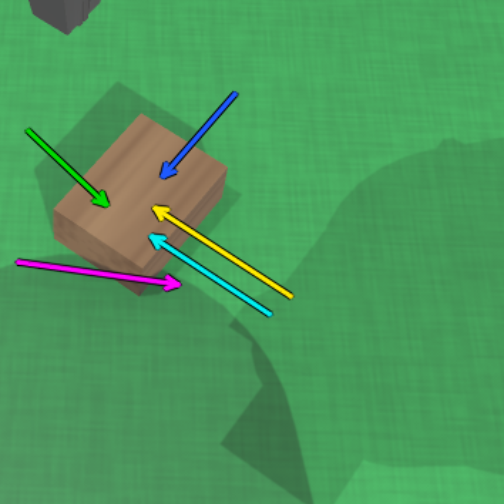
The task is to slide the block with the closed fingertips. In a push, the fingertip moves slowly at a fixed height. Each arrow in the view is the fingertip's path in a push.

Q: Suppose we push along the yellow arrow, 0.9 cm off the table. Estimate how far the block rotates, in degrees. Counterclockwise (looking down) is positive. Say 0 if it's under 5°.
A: 0
